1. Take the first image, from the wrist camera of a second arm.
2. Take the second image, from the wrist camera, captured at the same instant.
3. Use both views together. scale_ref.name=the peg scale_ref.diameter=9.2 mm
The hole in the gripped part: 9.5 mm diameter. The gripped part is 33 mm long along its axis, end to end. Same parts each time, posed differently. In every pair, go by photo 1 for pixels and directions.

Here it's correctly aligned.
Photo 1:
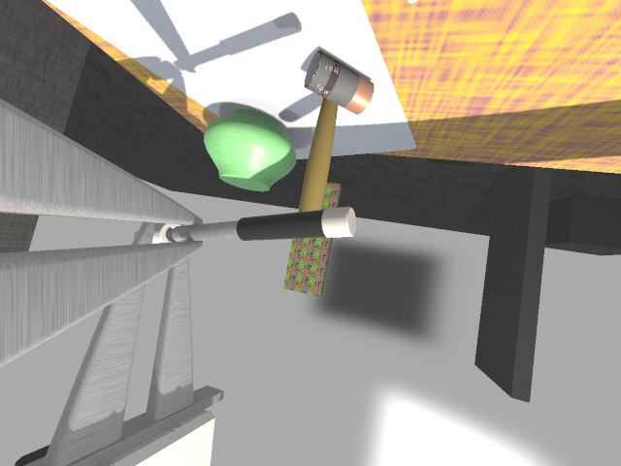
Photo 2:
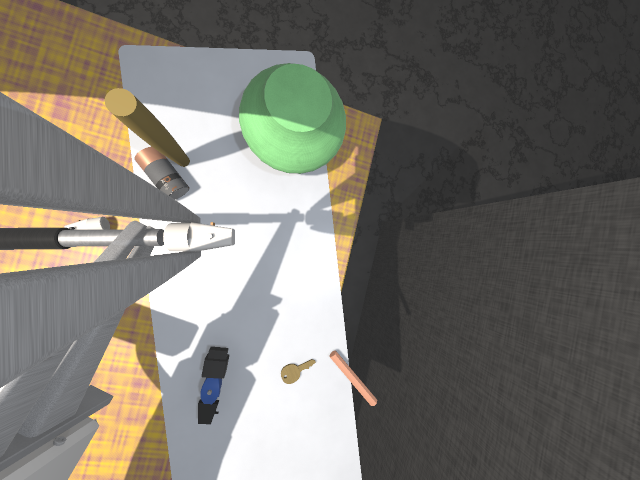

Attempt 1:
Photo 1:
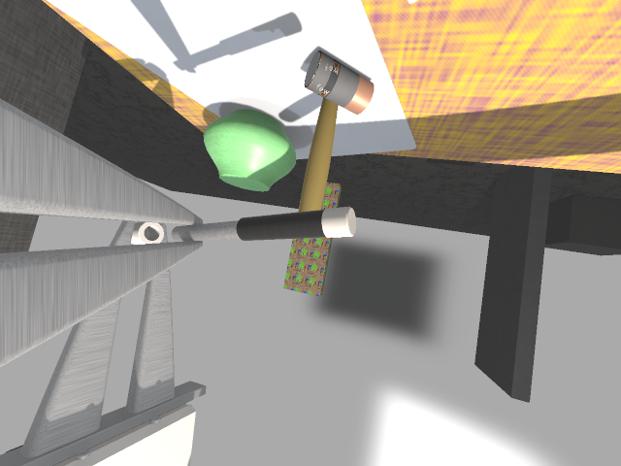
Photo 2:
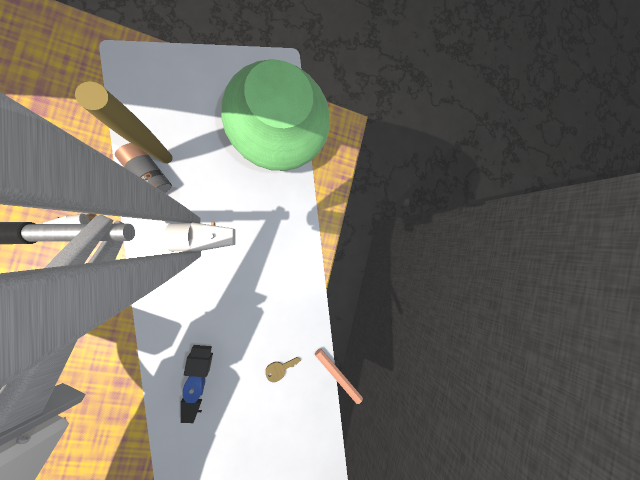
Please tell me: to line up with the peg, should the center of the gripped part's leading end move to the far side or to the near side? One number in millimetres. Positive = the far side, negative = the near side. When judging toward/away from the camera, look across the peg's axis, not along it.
2.7

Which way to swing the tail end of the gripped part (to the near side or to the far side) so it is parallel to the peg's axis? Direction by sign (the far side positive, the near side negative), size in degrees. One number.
0

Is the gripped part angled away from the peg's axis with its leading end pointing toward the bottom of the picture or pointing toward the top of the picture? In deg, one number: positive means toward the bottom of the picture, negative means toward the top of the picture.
1

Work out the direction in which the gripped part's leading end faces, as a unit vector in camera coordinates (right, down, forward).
[0.89, -0.03, -0.45]

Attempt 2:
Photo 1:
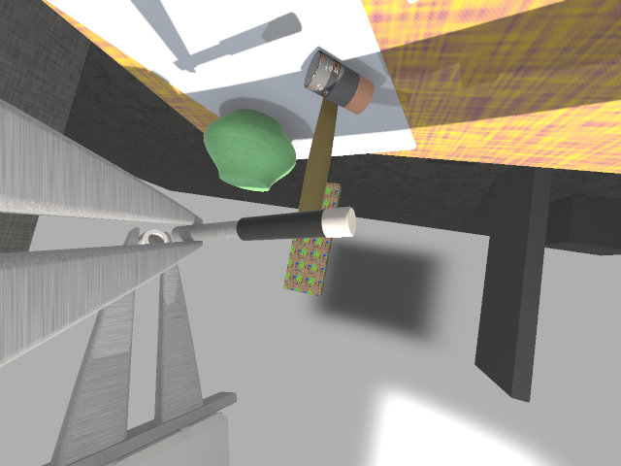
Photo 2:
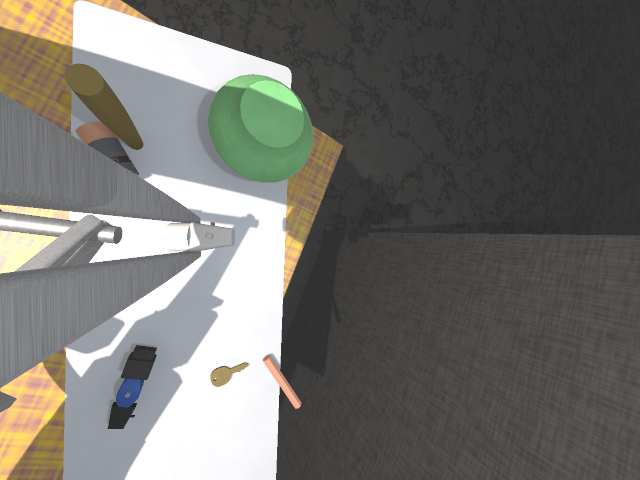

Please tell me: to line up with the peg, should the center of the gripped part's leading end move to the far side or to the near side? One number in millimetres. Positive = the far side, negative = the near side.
-1.9

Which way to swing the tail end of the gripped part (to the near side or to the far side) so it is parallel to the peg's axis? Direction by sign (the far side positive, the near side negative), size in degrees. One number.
-6

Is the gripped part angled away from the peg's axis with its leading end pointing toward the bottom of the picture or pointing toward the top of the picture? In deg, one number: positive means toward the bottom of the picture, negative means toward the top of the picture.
-15

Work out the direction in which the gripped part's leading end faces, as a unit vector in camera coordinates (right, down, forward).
[0.80, -0.30, -0.52]

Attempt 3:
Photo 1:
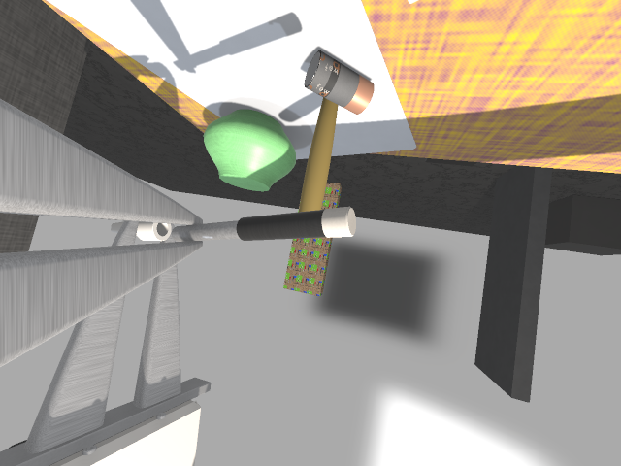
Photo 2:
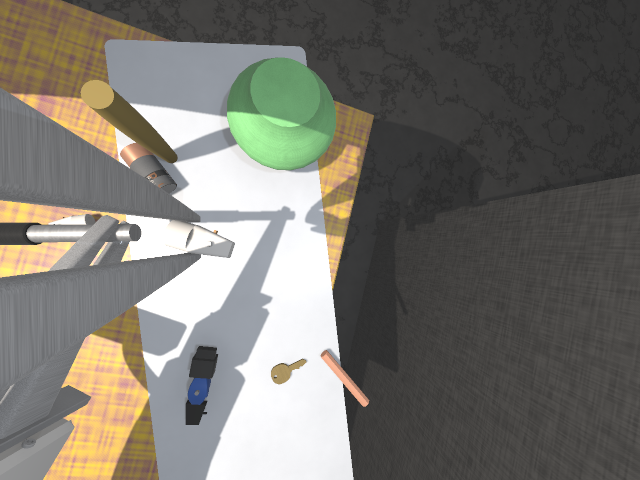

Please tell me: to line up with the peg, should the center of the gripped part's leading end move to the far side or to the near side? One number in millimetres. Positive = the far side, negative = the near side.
-1.2

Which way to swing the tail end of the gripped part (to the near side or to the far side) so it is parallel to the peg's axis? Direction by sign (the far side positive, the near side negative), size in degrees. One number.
17

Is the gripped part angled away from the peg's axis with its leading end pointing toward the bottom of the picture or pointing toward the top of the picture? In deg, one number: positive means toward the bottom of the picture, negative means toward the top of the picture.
5

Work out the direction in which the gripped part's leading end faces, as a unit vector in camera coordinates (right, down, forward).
[0.99, 0.01, -0.17]

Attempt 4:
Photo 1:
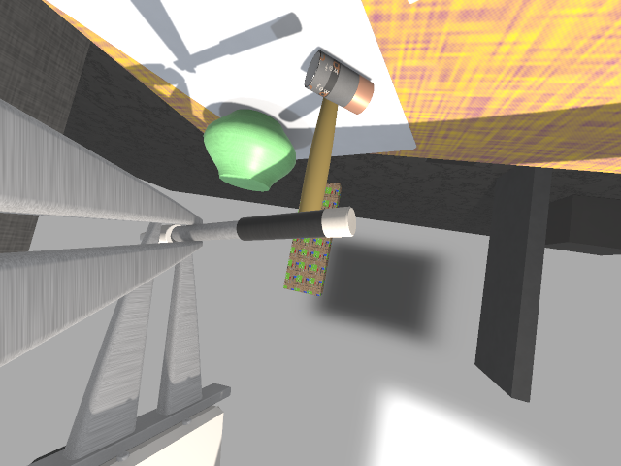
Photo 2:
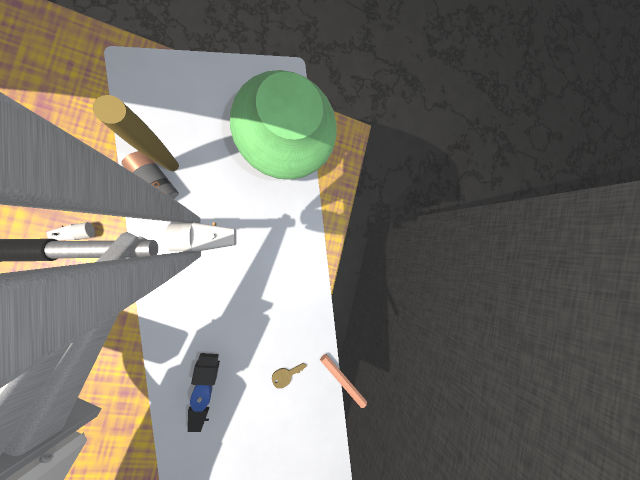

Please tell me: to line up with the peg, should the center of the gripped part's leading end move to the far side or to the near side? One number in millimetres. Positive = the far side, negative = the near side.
-5.8

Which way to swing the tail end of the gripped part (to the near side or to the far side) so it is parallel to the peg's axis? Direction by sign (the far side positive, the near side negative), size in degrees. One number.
0

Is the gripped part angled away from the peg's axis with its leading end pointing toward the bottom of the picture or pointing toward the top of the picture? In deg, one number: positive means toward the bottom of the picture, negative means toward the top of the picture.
1

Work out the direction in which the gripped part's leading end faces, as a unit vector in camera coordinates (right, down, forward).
[0.89, -0.03, -0.45]

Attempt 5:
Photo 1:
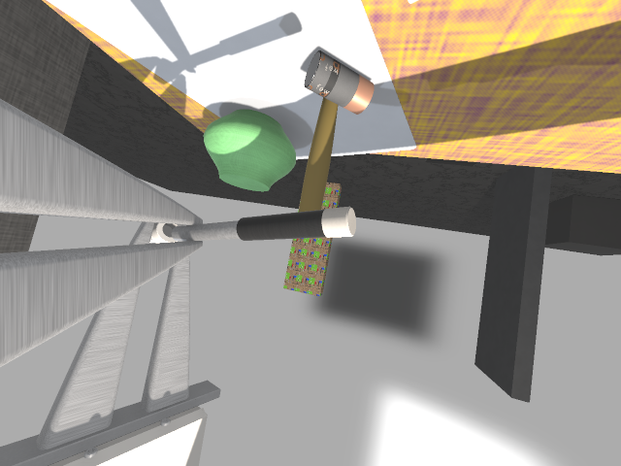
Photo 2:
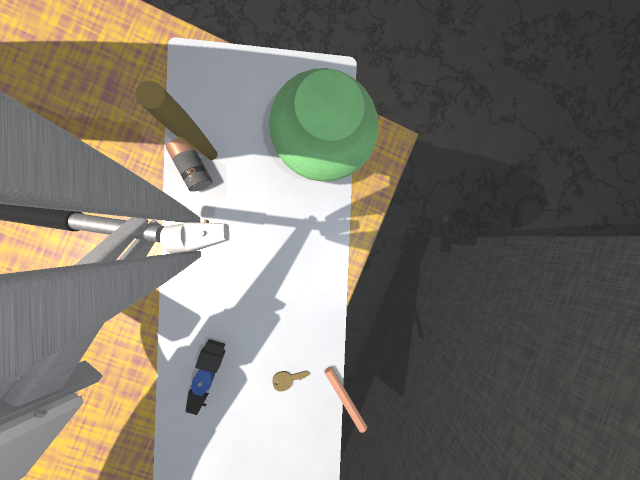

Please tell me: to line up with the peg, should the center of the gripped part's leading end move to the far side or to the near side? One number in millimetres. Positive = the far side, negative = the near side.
1.8

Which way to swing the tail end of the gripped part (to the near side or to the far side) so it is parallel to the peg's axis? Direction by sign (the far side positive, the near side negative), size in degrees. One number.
-14

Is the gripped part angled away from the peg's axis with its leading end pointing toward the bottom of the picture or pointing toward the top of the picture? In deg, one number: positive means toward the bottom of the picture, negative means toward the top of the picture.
-8

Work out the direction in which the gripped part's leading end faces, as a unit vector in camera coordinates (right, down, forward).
[0.74, -0.17, -0.65]
